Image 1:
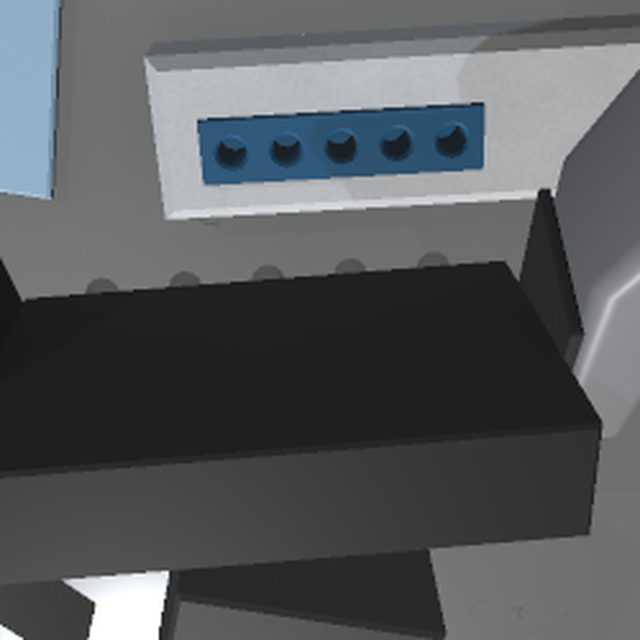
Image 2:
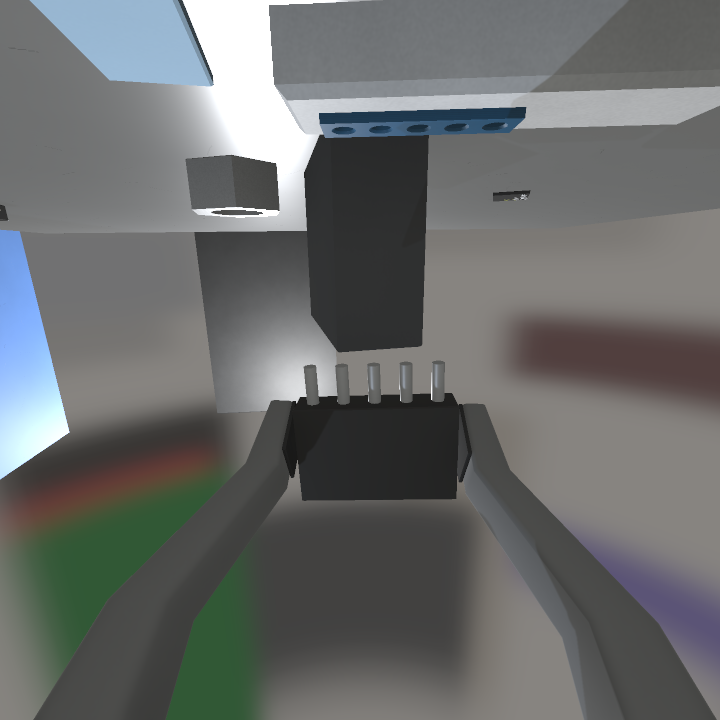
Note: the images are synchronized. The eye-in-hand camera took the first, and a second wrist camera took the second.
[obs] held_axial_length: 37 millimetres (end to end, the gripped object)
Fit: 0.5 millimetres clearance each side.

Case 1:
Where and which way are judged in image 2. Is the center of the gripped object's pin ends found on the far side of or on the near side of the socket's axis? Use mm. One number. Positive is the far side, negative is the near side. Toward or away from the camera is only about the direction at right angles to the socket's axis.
-1.6
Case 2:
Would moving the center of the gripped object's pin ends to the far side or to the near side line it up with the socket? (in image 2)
Far side
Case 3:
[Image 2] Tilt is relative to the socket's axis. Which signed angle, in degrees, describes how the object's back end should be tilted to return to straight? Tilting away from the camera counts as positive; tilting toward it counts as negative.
-1.5°
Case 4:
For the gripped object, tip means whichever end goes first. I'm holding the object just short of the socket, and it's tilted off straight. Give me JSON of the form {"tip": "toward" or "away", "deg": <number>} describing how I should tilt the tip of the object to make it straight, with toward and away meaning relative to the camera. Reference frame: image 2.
{"tip": "away", "deg": 1.5}
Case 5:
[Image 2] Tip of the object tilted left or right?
Left
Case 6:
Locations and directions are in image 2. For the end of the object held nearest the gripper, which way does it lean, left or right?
right
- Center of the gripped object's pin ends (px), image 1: (268,280)
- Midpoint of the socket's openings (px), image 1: (342,146)
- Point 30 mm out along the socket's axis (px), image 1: (355,212)
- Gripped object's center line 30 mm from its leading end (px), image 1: (276,452)
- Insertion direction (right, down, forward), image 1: [-0.02, -0.50, 0.87]
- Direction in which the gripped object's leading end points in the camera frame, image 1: [-0.05, -0.52, 0.85]
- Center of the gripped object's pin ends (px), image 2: (373,364)
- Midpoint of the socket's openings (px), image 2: (418,128)
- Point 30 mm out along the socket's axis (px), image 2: (415,273)
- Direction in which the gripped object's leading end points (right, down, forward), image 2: [-0.05, -0.96, -0.29]
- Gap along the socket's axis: 52.0 mm
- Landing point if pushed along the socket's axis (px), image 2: (372,128)
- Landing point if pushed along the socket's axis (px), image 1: (273,142)
